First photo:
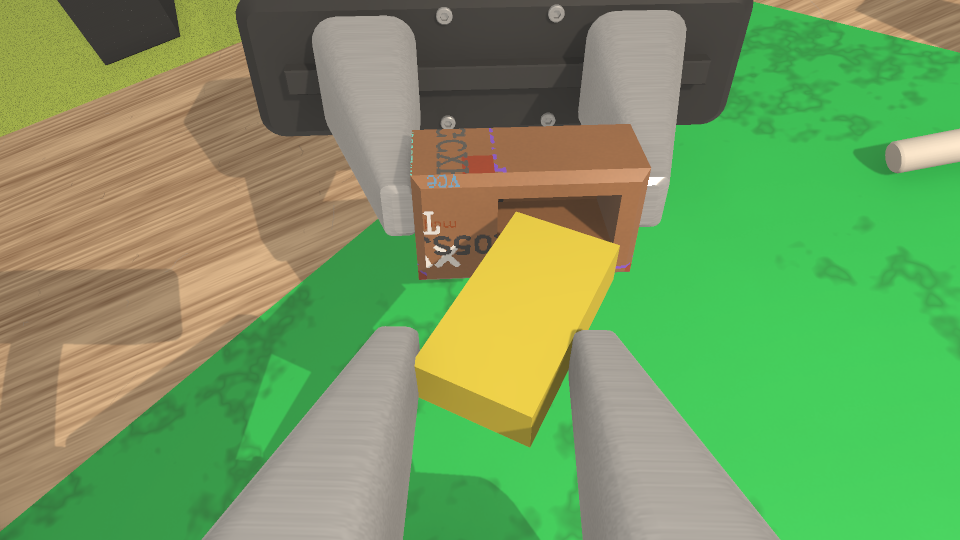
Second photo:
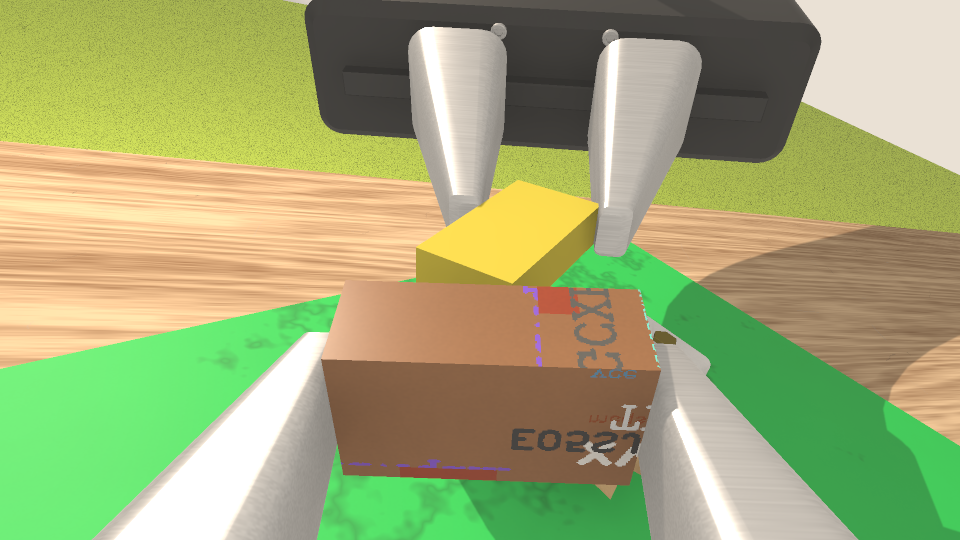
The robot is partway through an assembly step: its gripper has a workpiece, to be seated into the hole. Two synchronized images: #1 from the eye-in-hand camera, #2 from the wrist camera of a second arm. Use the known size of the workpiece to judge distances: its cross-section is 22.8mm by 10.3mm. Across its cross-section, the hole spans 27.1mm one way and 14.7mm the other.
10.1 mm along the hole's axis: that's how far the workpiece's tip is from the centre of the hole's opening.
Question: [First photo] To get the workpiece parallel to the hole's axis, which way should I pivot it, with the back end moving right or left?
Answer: Right
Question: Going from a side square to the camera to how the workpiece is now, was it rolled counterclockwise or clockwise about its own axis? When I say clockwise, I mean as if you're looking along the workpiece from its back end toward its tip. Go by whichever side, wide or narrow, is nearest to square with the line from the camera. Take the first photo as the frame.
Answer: Counterclockwise
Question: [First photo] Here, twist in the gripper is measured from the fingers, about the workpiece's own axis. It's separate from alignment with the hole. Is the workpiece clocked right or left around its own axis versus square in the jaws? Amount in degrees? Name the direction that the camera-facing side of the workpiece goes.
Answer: Left, 1°
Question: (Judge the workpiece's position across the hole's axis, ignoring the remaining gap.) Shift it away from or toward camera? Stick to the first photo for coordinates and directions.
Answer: Away
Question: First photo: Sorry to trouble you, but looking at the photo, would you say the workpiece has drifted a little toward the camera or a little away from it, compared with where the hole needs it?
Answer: toward
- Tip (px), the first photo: (564, 245)
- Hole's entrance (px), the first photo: (557, 223)
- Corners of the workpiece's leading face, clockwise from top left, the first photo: (516, 211), (620, 245), (613, 279), (515, 245)
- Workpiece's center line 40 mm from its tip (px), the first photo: (477, 393)
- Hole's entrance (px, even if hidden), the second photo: (457, 328)
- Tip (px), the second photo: (461, 286)
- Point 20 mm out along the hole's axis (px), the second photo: (463, 264)
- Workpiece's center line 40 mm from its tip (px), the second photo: (551, 214)
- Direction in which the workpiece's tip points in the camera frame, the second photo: [-0.53, 0.42, -0.73]
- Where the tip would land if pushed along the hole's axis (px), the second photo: (458, 320)
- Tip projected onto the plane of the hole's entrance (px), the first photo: (557, 216)
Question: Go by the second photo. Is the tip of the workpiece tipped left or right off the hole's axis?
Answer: Left
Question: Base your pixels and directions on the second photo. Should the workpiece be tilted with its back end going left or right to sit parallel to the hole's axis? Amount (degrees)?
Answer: Left, 31°
